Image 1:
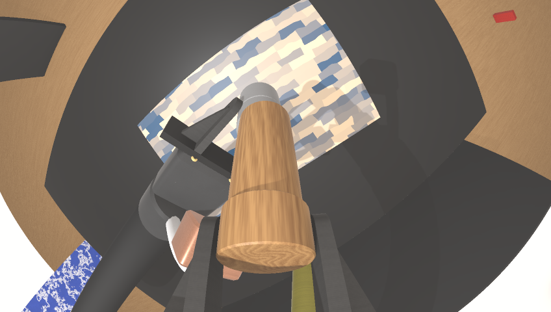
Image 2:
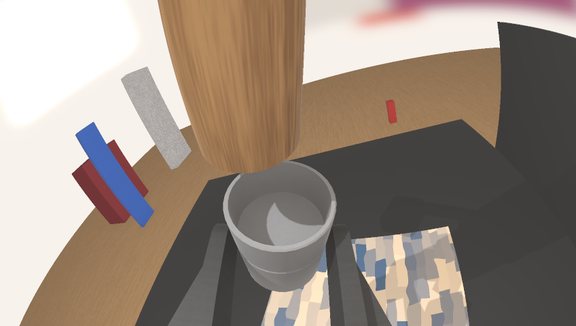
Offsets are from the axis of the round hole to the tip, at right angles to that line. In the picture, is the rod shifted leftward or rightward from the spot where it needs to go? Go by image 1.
It's shifted rightward.
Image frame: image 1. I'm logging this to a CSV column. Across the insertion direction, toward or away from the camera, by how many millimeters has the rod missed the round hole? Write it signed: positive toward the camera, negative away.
12.6
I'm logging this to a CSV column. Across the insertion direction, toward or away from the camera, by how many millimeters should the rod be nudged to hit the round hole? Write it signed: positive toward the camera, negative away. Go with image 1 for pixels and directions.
-12.6
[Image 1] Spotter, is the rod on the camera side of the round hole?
Yes
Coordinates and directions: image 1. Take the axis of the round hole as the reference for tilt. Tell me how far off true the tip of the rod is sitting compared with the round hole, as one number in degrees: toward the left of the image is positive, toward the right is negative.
-3°
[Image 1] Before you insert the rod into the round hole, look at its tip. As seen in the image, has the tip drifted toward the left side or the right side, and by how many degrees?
The right side, 3 degrees
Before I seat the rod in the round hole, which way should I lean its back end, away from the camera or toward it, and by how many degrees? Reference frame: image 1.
Toward the camera, by 3 degrees.
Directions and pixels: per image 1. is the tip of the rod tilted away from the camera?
no
